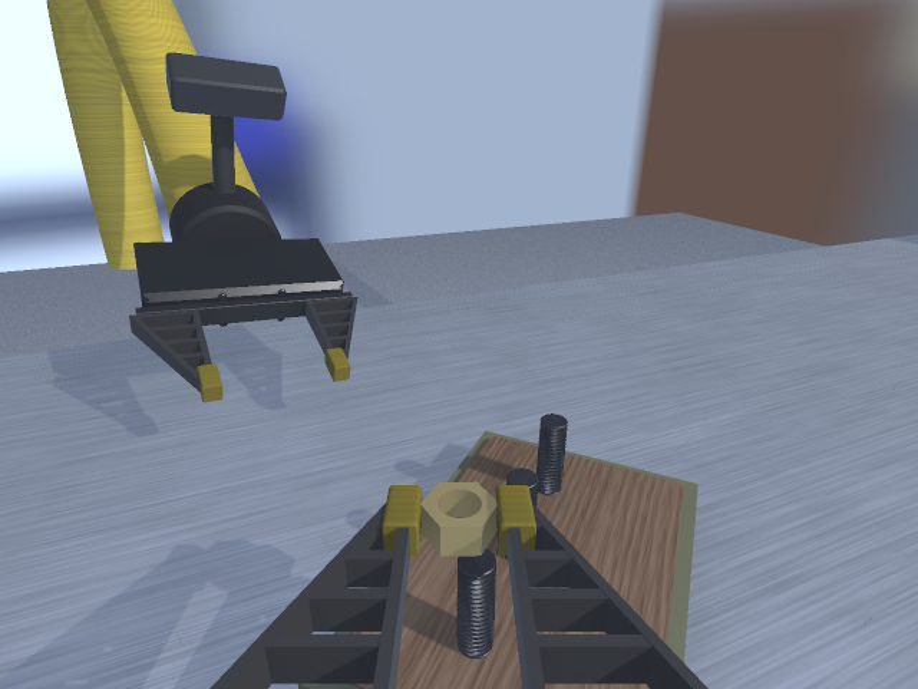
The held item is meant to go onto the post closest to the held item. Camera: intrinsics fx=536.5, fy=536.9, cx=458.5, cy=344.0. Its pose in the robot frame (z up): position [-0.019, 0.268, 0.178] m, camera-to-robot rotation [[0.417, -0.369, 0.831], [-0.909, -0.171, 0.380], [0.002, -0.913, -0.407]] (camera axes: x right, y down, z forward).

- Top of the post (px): [476, 559]
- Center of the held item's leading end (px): [458, 532]
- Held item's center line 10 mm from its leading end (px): [459, 503]
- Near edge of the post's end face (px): [477, 575]
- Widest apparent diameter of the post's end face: 39 px
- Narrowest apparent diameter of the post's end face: 30 px
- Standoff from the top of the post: 11.4 mm
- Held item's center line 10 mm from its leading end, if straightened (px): [458, 504]
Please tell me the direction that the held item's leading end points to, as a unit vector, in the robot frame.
[-0.04, 0.01, -1.00]
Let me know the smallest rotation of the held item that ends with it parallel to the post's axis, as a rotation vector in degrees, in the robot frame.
[0, -2, 0]
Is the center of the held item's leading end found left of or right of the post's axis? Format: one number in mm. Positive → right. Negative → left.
-5.4
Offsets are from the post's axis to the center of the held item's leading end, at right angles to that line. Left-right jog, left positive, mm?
-5.4 mm
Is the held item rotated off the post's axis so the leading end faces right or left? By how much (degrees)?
Left, 1.2 deg
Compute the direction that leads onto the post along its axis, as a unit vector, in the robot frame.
[0.00, 0.00, -1.00]
